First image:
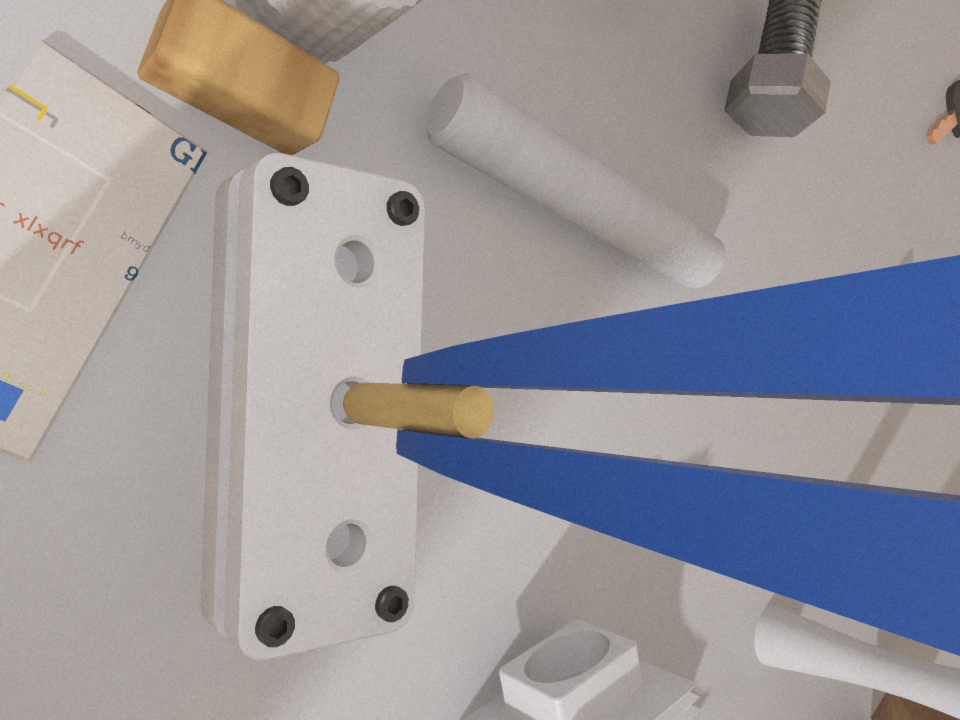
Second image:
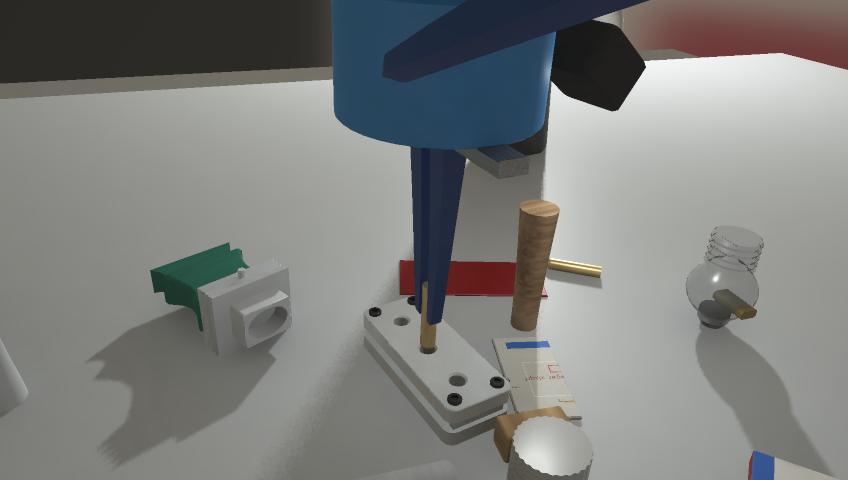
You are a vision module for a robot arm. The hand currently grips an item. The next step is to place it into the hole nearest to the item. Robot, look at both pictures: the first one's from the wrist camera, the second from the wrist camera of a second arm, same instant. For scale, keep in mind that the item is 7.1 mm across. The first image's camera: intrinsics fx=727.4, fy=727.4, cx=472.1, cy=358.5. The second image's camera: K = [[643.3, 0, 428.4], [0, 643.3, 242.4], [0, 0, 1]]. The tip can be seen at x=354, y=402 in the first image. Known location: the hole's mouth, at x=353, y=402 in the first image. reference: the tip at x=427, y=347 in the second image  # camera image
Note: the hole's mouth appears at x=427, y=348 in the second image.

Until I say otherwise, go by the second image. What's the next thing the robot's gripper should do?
It's lined up and straight, so slide it straight in.
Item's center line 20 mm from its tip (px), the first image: x=418, y=407
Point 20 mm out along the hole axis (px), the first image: x=418, y=407
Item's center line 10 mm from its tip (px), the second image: x=428, y=329
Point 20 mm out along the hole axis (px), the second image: x=429, y=311
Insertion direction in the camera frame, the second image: [-0.05, 0.88, 0.47]
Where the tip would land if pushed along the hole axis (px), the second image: x=427, y=348
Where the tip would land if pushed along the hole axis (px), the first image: x=353, y=402

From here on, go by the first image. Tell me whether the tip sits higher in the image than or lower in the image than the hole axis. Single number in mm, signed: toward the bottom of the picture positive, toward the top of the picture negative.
0
